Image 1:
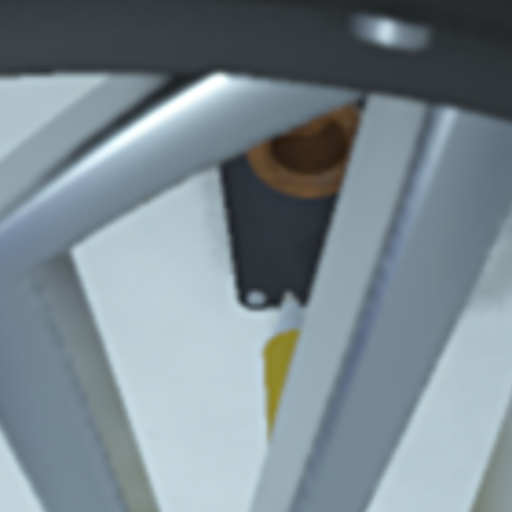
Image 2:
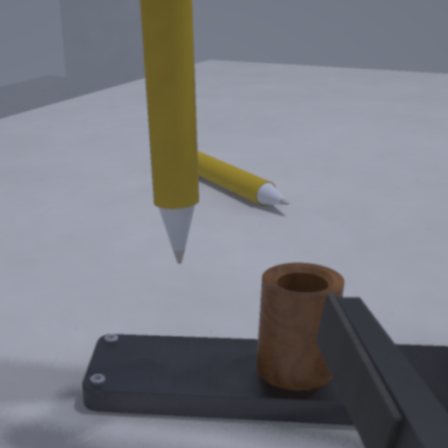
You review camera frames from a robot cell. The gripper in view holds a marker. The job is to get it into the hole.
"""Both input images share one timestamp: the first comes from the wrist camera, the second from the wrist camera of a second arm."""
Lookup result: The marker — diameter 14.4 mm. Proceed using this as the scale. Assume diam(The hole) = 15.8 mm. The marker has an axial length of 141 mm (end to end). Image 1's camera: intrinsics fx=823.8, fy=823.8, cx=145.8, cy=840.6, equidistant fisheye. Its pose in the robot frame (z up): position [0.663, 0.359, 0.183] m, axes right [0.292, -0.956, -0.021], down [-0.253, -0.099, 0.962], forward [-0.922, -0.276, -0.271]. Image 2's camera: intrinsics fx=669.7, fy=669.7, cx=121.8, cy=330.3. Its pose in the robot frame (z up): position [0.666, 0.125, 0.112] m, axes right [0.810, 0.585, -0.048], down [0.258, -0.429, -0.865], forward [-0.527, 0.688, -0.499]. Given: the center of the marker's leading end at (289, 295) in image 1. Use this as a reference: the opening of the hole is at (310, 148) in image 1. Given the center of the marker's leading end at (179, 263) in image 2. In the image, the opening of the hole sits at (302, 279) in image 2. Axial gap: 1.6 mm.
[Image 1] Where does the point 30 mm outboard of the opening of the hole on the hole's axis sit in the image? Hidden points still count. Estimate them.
(329, 218)
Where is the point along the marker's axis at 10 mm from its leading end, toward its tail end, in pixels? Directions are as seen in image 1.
(292, 321)
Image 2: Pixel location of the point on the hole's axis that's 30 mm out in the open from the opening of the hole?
(311, 185)
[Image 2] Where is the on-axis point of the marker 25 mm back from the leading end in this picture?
(175, 188)
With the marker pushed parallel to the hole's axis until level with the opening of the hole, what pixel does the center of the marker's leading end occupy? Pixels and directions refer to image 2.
(179, 267)
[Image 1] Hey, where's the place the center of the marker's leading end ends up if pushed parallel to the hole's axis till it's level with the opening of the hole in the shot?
(288, 291)
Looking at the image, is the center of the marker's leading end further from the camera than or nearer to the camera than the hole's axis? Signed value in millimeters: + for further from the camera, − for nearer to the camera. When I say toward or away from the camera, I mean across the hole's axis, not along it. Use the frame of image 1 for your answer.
37.9
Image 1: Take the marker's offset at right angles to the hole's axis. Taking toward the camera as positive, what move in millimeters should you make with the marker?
37.9 mm
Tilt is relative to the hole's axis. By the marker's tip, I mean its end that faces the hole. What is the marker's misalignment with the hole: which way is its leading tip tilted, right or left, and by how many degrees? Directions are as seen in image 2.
Right, 3 degrees
